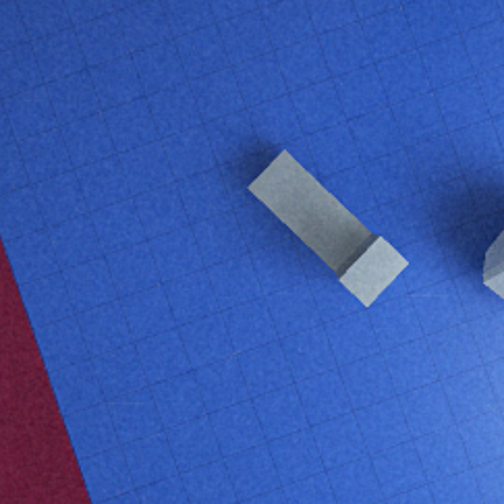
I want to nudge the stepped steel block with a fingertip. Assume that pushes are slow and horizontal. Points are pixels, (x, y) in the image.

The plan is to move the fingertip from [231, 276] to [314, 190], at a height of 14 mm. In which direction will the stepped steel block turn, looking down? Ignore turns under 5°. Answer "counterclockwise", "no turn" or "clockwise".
clockwise
